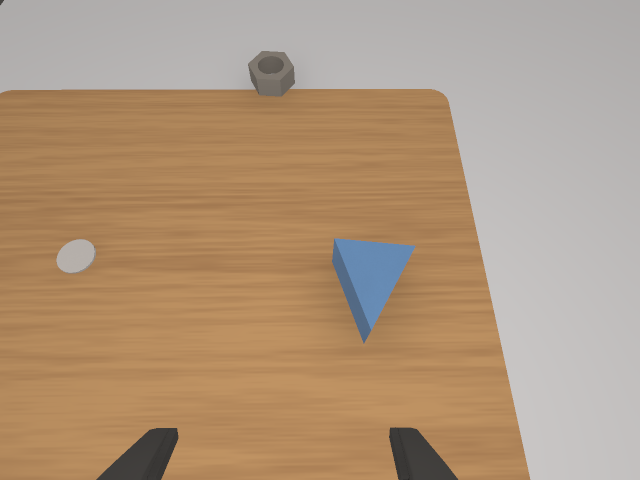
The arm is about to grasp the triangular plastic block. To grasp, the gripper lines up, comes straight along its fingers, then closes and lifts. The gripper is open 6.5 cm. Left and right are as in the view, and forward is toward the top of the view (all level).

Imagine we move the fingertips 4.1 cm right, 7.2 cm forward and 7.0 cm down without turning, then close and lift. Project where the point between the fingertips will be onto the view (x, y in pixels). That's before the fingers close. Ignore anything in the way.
(373, 286)

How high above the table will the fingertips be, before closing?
2.9 cm

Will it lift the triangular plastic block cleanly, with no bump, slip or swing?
Yes

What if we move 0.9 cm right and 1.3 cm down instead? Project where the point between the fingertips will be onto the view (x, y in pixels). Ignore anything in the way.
(312, 431)

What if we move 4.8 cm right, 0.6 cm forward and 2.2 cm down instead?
(420, 412)
